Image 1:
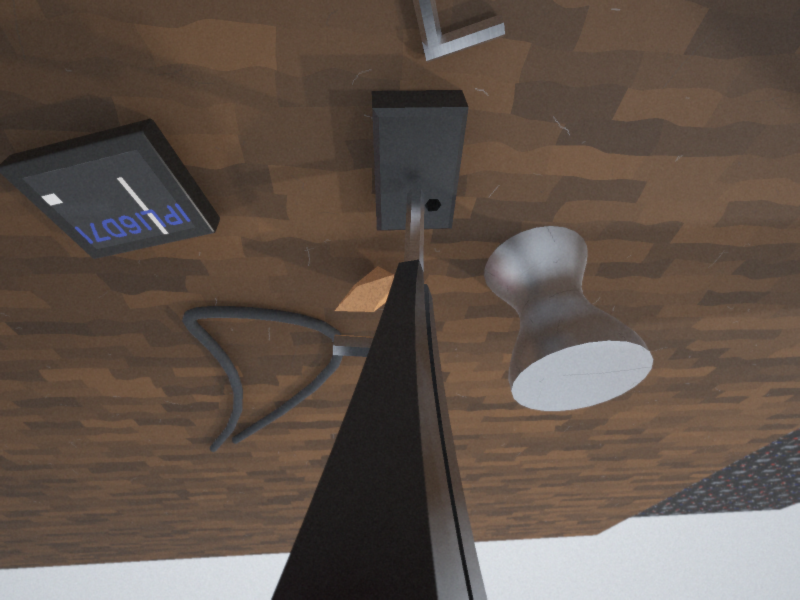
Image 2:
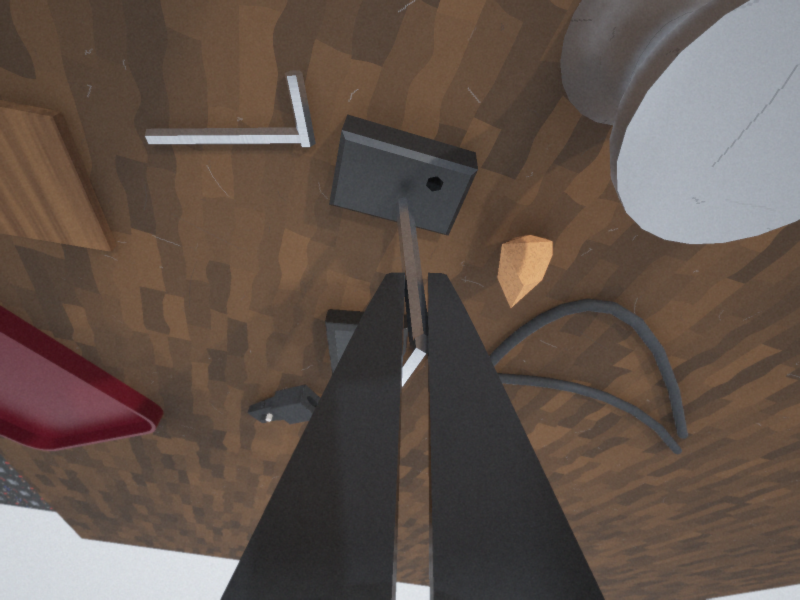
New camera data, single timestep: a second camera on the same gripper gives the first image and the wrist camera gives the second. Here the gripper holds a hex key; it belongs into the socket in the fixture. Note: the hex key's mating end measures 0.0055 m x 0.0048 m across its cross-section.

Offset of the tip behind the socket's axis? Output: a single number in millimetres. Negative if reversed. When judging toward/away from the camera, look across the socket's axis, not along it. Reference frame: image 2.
4
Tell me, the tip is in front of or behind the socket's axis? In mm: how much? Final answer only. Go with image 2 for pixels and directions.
Behind, 4 mm
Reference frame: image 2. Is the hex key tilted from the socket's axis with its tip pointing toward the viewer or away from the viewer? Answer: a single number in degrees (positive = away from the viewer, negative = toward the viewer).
-8.1
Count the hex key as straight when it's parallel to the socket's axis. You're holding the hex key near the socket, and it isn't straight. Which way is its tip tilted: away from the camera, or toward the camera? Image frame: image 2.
toward
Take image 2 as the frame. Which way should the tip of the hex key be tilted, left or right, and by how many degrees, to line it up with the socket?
Right, 7.8 degrees
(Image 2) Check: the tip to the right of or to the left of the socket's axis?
Left
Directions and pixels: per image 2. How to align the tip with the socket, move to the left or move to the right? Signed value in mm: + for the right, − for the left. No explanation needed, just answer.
10
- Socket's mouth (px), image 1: [433, 205]
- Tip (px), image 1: [415, 193]
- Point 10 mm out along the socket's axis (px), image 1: [436, 223]
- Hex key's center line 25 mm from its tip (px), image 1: [413, 255]
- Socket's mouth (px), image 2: [434, 184]
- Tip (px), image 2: [403, 202]
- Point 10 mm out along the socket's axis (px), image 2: [434, 200]
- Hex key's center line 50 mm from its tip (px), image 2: [419, 334]
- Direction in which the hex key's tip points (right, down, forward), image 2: [-0.07, -0.81, 0.58]
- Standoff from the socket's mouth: 5 mm
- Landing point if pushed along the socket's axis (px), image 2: [404, 194]
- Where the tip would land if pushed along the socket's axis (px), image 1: [414, 184]
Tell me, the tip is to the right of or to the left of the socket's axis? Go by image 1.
Left
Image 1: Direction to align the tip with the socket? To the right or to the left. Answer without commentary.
Right
